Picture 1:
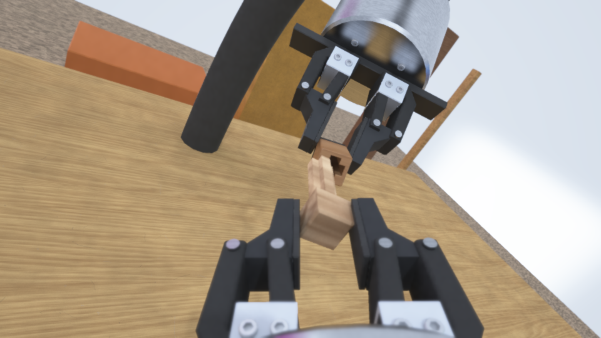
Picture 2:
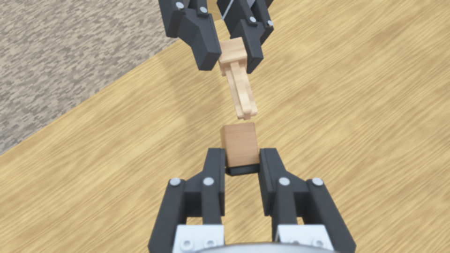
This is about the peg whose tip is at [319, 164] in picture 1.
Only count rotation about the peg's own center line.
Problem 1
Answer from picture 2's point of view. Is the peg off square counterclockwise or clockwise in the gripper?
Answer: Counterclockwise
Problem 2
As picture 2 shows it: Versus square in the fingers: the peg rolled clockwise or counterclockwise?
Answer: Counterclockwise
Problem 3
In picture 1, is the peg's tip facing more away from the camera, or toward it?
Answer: Away
